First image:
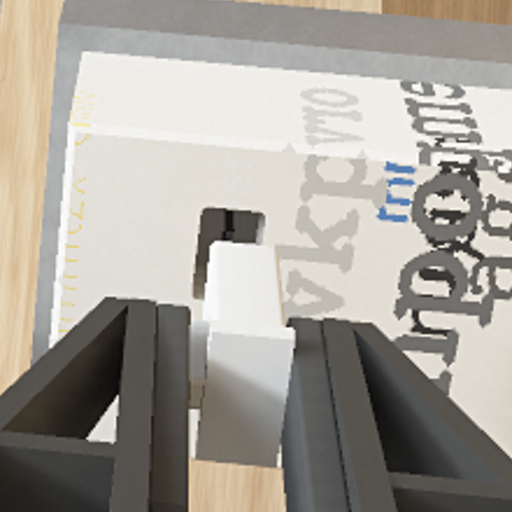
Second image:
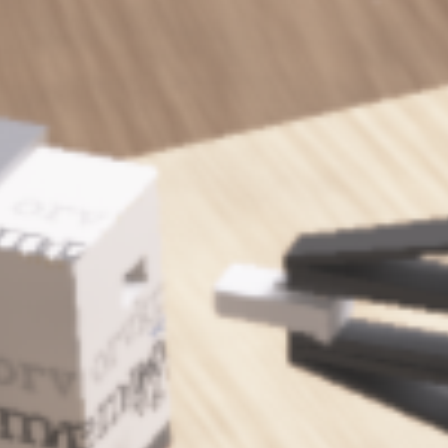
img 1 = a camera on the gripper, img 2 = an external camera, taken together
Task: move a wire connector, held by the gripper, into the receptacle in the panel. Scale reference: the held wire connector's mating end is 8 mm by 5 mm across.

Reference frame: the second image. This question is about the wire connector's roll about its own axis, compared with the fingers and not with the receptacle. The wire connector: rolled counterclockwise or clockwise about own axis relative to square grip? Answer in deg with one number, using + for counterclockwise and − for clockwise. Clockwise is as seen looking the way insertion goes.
0.0
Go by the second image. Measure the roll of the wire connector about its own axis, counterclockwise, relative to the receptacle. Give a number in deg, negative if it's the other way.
0.0
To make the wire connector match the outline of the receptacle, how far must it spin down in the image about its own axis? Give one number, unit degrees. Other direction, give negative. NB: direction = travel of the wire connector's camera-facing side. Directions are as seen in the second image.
0.0
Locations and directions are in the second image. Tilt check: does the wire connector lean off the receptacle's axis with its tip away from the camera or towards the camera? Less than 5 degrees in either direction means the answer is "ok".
ok
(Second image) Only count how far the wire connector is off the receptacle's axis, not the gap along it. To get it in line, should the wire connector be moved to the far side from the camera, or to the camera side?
To the camera side, 2.5 mm.
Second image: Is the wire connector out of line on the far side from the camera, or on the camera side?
On the far side from the camera, 2.5 mm.
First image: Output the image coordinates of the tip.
(238, 292)
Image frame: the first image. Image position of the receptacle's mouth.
(228, 256)
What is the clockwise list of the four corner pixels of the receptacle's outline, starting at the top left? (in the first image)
(201, 206), (266, 212), (254, 305), (190, 299)
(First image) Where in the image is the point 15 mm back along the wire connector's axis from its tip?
(243, 376)
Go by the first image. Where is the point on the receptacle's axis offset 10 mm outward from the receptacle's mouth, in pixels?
(229, 306)
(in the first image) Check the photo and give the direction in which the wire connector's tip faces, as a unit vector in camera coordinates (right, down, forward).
[0.10, -0.41, 0.91]
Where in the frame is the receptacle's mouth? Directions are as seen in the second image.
(134, 280)
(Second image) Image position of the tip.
(223, 289)
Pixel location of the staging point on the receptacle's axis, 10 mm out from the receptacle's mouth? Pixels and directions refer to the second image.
(195, 292)
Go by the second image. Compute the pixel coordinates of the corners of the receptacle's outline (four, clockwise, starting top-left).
(145, 252), (147, 282), (123, 309), (121, 278)
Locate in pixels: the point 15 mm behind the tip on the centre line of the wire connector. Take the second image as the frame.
(316, 306)
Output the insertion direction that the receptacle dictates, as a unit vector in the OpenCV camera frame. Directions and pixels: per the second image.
[-0.90, -0.21, 0.38]
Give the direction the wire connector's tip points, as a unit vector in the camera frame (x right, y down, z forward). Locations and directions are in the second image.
[-0.91, -0.20, 0.36]
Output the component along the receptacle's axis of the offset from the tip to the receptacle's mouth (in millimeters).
13.3 mm
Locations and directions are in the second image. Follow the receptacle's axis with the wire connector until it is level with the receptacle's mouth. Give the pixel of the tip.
(142, 274)
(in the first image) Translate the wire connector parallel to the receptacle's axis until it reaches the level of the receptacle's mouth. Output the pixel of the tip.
(236, 225)
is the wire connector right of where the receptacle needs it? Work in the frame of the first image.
yes
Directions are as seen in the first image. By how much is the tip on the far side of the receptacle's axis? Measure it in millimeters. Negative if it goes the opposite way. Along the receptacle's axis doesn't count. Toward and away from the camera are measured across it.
-2.6
